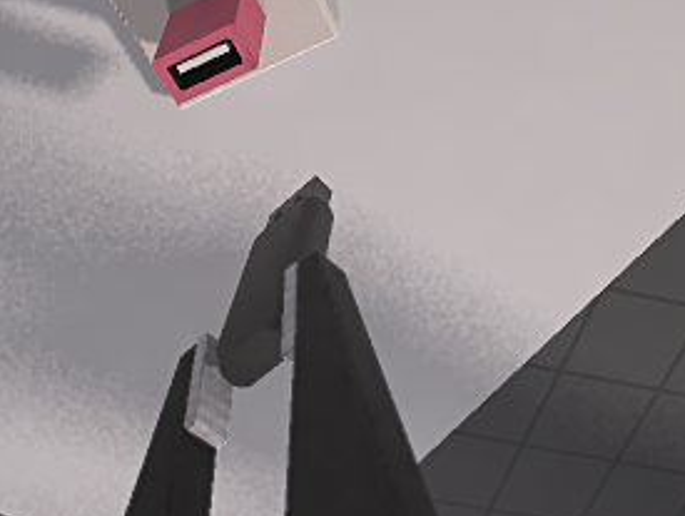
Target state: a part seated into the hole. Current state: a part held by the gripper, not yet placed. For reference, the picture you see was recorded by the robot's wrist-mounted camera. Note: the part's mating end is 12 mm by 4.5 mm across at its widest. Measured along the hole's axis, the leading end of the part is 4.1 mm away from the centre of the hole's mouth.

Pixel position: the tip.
(300, 203)
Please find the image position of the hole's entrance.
(204, 65)
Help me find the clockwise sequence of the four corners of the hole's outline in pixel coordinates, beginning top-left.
(165, 67), (229, 36), (244, 62), (181, 92)
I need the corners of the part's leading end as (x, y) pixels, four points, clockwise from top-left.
(269, 215), (315, 174), (333, 191), (286, 231)
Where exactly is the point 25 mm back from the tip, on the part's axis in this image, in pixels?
(283, 265)
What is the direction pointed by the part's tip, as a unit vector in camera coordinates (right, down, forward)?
[0.06, -0.48, 0.87]
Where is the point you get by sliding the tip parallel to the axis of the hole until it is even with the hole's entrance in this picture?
(301, 191)
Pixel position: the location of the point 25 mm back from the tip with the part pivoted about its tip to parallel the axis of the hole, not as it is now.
(295, 285)
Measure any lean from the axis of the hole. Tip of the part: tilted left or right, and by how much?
Right by 6°
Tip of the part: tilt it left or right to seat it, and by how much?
Left by 6°
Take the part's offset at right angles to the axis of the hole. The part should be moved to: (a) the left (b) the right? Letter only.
a
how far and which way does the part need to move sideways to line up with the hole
20.2 mm left
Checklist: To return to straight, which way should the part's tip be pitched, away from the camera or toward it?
The tip should be pitched 8° toward the camera.
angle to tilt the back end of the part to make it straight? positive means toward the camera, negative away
-8°
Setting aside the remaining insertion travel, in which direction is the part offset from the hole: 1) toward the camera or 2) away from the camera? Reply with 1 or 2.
2
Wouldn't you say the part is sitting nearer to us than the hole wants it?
No
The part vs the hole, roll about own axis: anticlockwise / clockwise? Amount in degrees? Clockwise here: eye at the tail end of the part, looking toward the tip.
anticlockwise, 18°
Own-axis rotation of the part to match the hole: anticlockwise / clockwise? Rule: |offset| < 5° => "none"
clockwise
